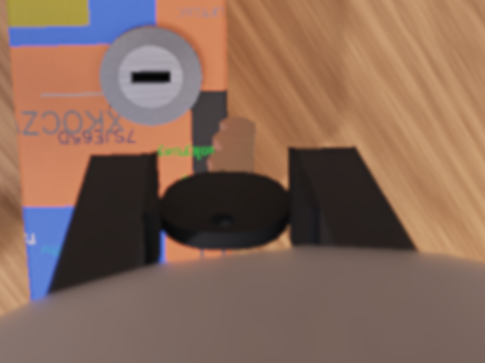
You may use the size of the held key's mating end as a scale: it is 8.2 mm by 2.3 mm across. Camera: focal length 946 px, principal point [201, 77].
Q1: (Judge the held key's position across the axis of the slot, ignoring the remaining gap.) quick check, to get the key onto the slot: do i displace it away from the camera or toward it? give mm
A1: toward the camera, 2.6 mm
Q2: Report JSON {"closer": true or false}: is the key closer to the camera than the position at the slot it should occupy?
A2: {"closer": false}
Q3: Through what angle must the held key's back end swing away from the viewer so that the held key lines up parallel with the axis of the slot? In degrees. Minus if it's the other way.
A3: -7
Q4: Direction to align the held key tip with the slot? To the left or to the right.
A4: left
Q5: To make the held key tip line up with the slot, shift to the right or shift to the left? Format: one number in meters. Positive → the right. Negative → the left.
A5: -0.0186
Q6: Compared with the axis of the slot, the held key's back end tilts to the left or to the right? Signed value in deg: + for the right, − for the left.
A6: -4
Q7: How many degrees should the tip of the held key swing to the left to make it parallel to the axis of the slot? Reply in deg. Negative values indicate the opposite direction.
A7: 4
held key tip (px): [236, 121]
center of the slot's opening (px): [150, 77]
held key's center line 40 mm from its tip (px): [223, 221]
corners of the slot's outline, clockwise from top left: [130, 71], [170, 70], [171, 83], [130, 84]
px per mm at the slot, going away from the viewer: 4.3
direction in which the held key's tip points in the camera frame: [0.09, -0.36, 0.93]
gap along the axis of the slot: 0.0209 m
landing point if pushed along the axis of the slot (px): [233, 93]
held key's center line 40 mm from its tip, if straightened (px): [243, 197]
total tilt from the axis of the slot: 8°
